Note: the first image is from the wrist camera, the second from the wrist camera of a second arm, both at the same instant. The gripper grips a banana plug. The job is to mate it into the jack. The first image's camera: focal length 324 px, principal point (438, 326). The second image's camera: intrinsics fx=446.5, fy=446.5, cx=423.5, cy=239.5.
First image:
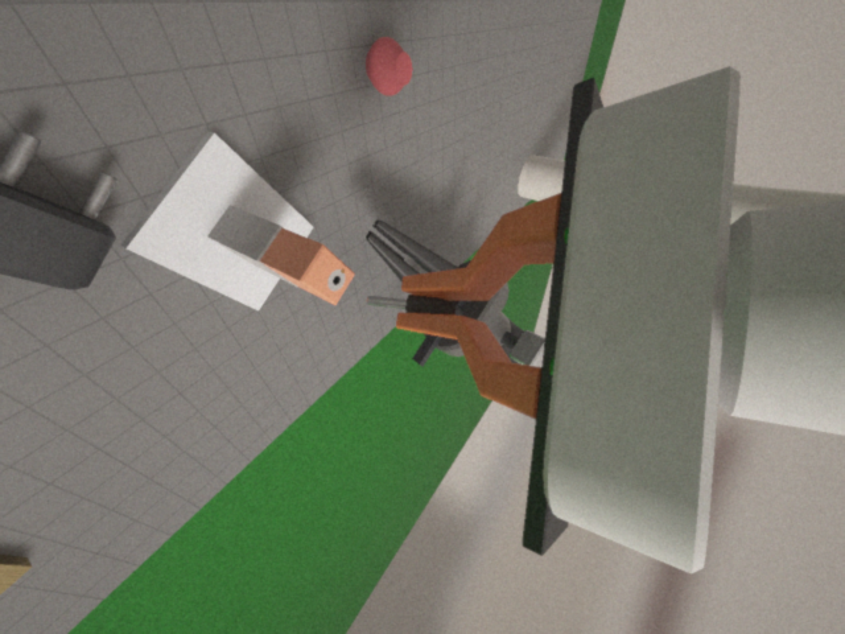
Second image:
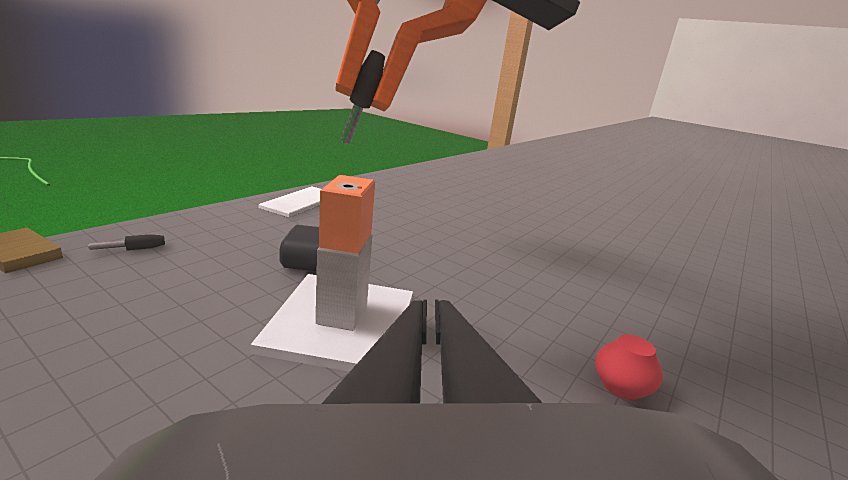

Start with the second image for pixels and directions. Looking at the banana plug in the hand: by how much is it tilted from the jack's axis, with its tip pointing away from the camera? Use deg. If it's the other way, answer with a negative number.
15

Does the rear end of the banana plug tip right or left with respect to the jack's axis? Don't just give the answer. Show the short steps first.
Tip at (345, 142)
30 mm back along its center line: (370, 74)
If it were straight, that would be at (348, 64)
The difference has a component of 22.0 px right
At about 2.65 px/mm, that's 22.0 / 2.65 = 8.3 mm
Its rear end leans asin(8.3 / 30) = 16° that way, so its tip points left
So: Right
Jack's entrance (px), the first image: (336, 280)
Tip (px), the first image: (367, 300)
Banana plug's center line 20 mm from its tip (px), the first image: (413, 305)
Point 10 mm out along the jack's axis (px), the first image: (352, 287)
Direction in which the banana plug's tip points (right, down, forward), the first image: [-0.98, -0.12, 0.18]
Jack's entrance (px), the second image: (348, 186)
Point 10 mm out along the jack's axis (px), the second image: (349, 163)
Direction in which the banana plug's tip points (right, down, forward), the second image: [-0.41, 0.74, 0.53]
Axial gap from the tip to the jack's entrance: 19.2 mm
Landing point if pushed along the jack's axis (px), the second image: (343, 186)
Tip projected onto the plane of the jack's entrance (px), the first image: (336, 285)

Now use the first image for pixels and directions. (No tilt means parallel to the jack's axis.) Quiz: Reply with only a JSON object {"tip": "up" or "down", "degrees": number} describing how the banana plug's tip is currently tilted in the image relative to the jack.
{"tip": "down", "degrees": 17}

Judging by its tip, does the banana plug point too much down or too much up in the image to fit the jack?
down
